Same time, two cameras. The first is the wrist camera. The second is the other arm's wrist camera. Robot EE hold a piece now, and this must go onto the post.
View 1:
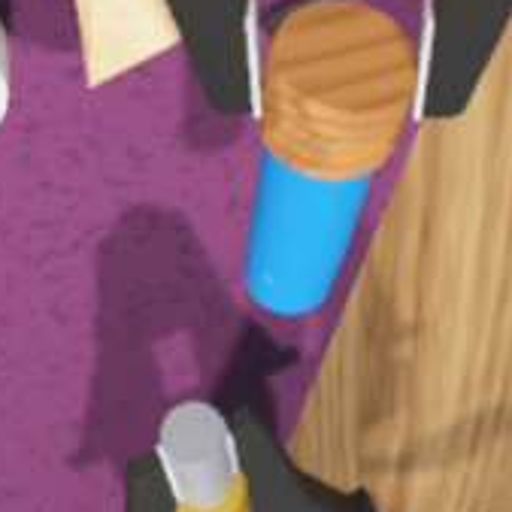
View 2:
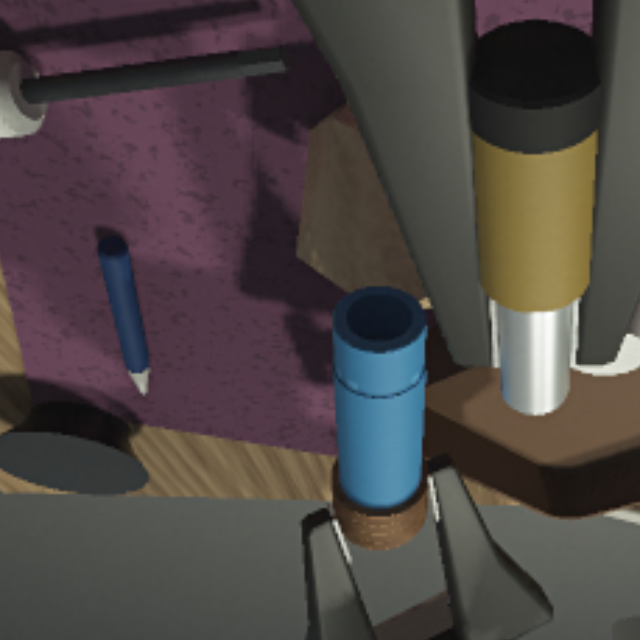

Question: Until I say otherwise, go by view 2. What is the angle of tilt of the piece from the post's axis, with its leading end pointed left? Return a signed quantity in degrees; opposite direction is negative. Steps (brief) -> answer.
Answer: Leading end at (379, 317)
50 mm back along its center line: (380, 475)
If it were straight, that would be at (409, 460)
The difference has a component of 29.7 px left
At about 4.5 px/mm, that's 29.7 / 4.5 = 6.6 mm
Its tail end leans asin(6.6 / 50) = 8° that way, so its leading end points right
So: -8

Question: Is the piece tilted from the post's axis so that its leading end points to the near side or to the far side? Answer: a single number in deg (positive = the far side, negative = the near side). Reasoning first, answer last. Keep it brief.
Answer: Leading end at (379, 317)
50 mm back along its center line: (380, 475)
If it were straight, that would be at (409, 460)
The difference has a component of 11.7 px to the near side
At about 3.86 px/mm, that's 11.7 / 3.86 = 3.0 mm
Its tail end leans asin(3.0 / 50) = 3° that way, so its leading end points to the far side
So: +3

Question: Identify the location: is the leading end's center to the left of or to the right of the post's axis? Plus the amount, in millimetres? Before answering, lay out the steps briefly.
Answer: Leading end at (379, 317), post at (534, 386)
Gap along the axis ≈ 4.3 mm
Pushed straight on, it lands at (376, 301)
Its miss has a component of 147.4 px left
Scale that way ≈ 5.85 px/mm
Offset = 147.4 / 5.85 = 25.2 mm
So: 25.2 mm left

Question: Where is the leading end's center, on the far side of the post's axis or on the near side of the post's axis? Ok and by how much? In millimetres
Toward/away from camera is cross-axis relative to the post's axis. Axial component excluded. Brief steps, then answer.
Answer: View 2: leading end at (379, 317), post at (534, 386)
View 1: leading end at (288, 273), post at (191, 432)
Let g be the gap along the axis, d the offset away from view 2's camera, and s the offset to the right in view 2
s ≈ -25.2 mm
In view 2 it looks -12.5 mm out along the axis: 0.58 g - 0.8 d - 0.12 s = -12.5
In view 1 it looks 22.0 mm out along the axis: 0.36 g + 0.93 d + 0.01 s = 22.0
Solving: g = 4.1 mm, d = 22.4 mm
So: 22.4 mm to the far side
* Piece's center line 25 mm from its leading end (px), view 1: (305, 205)
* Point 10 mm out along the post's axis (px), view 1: (185, 411)
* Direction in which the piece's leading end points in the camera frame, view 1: [-0.15, 0.59, 0.80]
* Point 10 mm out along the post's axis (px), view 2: (534, 420)
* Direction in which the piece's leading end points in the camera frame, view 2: [0.10, -0.67, -0.74]
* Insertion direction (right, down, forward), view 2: [-0.03, -0.61, -0.79]
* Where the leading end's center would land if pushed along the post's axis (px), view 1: (288, 283)

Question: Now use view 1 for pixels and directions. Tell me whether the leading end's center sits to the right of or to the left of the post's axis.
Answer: Right
